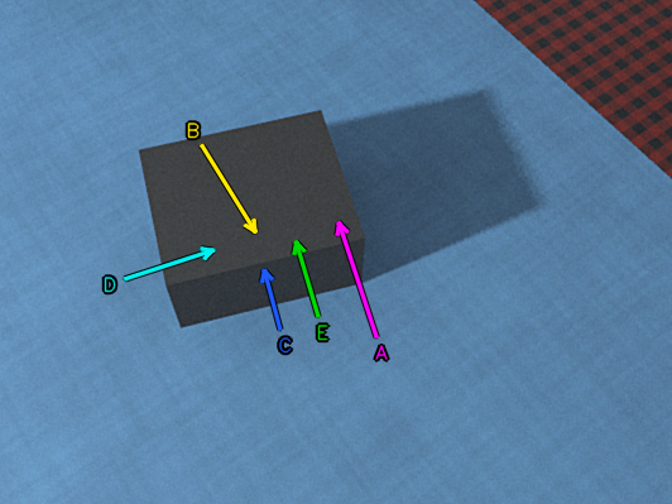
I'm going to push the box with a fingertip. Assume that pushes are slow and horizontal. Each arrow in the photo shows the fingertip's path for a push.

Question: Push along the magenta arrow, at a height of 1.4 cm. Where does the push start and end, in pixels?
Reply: From (376, 336) to (339, 223)

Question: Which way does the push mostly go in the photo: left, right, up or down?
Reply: up

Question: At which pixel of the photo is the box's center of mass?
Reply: (251, 217)

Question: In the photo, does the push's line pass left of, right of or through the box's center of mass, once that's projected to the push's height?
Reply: Right of it

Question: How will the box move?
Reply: It slides, and turns counterclockwise by about 30° (seen from above).
